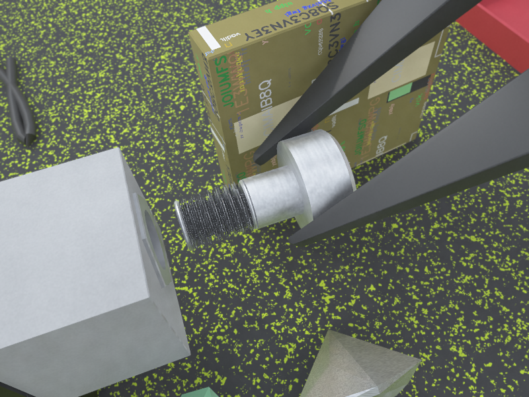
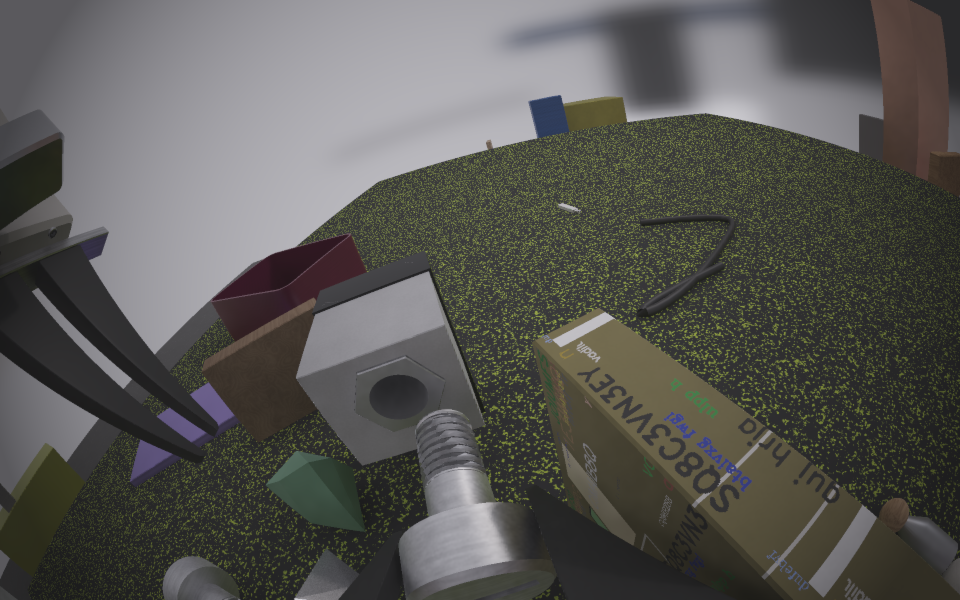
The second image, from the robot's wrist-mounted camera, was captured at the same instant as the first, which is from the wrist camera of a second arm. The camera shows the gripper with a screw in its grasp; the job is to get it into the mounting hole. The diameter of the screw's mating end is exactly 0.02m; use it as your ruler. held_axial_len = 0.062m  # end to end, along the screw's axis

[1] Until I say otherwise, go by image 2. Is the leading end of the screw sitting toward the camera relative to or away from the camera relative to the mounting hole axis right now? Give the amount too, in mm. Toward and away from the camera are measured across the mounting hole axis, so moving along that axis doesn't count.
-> away, 9.3 mm
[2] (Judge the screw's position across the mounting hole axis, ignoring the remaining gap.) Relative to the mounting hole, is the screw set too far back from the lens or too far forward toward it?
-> Too far back from the lens, 9.3 mm.
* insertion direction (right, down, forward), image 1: [-0.94, 0.31, -0.14]
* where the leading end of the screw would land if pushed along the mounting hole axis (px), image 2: (439, 412)
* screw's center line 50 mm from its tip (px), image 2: (475, 559)
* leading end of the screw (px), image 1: (181, 226)
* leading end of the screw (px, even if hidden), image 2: (442, 428)
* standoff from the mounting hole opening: 8.5 mm
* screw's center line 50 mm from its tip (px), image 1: (308, 184)
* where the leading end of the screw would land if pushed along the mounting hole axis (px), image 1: (159, 233)
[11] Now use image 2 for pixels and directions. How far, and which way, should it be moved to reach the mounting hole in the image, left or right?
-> 13.3 mm left
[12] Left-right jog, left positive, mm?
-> 13.3 mm
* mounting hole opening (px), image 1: (155, 239)
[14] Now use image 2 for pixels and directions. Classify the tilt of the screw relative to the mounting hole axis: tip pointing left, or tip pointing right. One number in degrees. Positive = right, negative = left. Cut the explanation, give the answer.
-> 0
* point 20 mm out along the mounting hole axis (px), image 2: (403, 440)
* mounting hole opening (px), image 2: (398, 398)
